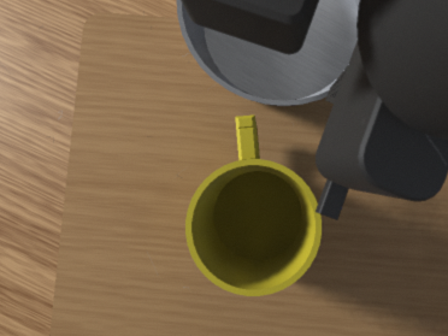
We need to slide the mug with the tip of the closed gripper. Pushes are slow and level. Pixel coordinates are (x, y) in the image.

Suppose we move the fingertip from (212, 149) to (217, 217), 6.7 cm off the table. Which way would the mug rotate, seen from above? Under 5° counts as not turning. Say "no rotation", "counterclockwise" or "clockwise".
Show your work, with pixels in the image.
In the image, it goes mostly down.
The center of mass is at (255, 210).
The push's line passes left of the center of mass.
Pushing down, left of the center of mass, turns it counterclockwise.
Answer: counterclockwise
